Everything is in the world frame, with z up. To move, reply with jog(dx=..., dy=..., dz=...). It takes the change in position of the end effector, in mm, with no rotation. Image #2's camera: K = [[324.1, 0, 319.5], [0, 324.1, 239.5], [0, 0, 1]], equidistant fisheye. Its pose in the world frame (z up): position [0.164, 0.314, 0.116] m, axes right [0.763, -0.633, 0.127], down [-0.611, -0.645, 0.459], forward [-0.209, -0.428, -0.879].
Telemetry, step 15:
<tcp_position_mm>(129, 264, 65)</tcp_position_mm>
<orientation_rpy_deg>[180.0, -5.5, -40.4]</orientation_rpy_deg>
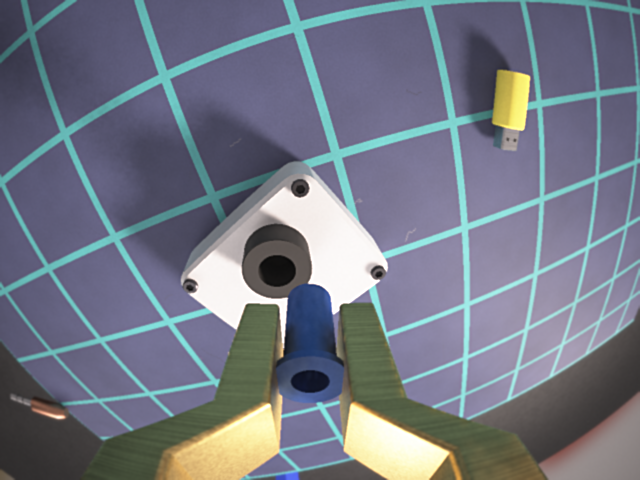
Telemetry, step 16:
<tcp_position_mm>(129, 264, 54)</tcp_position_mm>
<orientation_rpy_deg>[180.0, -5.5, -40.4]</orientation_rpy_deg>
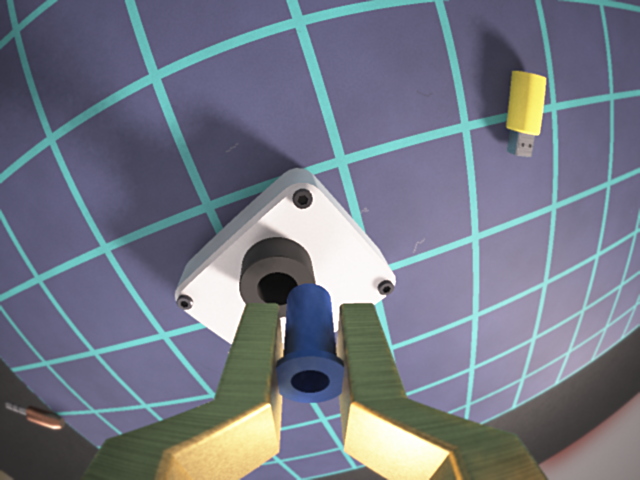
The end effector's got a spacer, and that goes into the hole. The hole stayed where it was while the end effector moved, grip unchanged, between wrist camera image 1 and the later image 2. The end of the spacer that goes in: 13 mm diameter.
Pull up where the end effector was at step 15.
(129, 264, 65)
